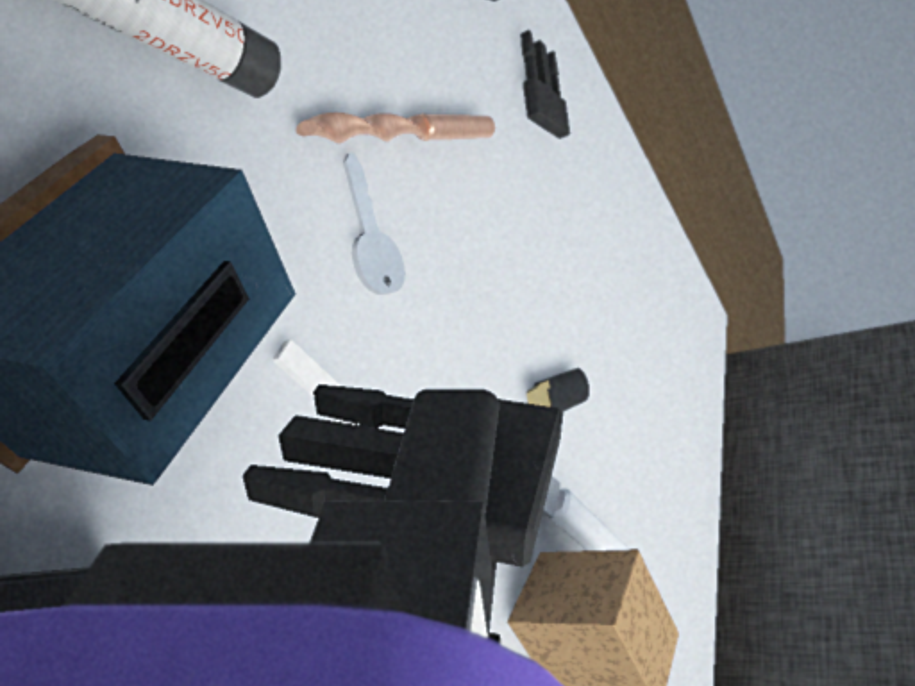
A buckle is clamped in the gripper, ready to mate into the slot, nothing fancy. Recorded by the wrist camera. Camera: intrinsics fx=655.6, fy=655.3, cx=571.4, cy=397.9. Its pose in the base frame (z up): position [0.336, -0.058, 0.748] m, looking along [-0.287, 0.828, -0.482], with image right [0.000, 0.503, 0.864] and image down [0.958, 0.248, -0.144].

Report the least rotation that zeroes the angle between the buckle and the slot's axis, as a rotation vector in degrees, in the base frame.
[5, 2, -2]
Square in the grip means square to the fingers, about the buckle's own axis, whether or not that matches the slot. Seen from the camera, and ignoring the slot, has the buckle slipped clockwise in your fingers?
Yes
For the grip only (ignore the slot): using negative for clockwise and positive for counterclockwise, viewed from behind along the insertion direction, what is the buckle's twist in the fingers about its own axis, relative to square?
-6°
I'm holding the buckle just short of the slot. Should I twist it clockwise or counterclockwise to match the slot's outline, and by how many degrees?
Counterclockwise, 16 degrees.
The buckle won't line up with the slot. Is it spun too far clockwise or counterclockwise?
It's spun 16° too far clockwise.
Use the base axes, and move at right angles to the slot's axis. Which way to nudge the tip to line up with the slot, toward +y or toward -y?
+y
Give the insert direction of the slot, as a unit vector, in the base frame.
[-0.20, -0.41, -0.89]
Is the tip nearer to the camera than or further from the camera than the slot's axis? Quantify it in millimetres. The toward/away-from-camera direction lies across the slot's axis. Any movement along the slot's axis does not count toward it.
nearer, 7.2 mm
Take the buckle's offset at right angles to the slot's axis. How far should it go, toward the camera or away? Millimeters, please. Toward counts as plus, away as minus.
-7.2 mm
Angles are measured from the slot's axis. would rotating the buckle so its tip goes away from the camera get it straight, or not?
yes
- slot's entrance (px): [194, 337]
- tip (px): [287, 437]
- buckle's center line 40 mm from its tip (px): [502, 473]
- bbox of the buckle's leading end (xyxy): [241, 382, 323, 502]
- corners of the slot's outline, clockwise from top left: [231, 272], [244, 298], [153, 409], [134, 384]
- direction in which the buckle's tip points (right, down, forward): [-0.99, -0.16, 0.06]
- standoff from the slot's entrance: 28.4 mm
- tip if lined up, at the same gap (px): [324, 359]
